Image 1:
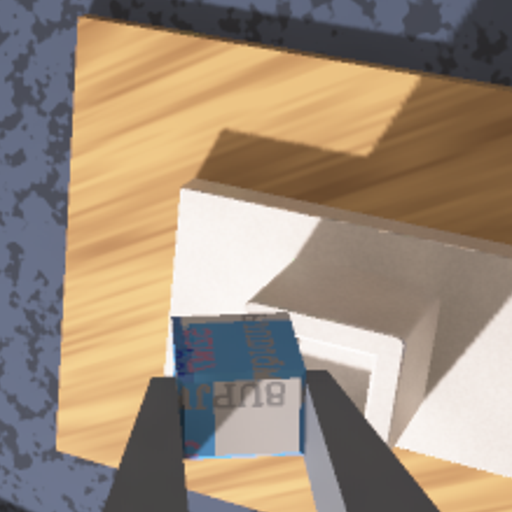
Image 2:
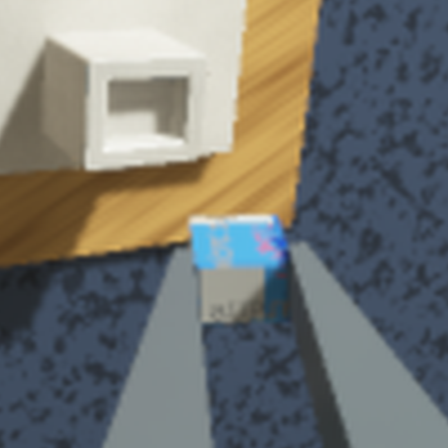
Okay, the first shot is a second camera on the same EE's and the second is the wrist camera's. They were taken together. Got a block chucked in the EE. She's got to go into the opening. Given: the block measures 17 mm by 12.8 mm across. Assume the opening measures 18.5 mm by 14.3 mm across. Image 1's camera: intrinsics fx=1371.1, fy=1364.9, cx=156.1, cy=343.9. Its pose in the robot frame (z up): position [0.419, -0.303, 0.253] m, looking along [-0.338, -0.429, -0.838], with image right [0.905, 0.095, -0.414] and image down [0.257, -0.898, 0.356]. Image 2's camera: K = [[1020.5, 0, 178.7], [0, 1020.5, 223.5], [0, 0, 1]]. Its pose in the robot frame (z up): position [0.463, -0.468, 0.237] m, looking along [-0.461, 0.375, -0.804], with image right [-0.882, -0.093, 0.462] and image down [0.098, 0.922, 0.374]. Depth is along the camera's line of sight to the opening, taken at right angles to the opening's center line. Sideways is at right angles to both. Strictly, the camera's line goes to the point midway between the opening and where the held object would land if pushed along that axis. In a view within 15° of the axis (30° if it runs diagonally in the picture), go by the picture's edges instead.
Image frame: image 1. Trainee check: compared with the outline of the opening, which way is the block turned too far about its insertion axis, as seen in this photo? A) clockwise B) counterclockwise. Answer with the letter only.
B
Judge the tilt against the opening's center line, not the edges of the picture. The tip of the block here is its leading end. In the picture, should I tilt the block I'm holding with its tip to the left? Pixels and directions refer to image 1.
No
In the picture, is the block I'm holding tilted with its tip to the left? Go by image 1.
Yes
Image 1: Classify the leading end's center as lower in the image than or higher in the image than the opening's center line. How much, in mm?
Higher, 18 mm
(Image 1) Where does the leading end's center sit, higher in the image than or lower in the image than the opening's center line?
Higher
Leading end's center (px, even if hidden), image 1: (229, 352)
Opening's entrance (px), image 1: (314, 382)
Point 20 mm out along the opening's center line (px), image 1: (274, 430)
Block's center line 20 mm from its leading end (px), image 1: (241, 413)
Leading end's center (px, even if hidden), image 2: (233, 244)
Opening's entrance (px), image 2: (147, 113)
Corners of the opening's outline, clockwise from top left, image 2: (109, 83), (187, 78), (182, 141), (106, 148)
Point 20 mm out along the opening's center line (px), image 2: (190, 141)
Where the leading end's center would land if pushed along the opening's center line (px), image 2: (160, 187)
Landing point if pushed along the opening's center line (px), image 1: (302, 281)
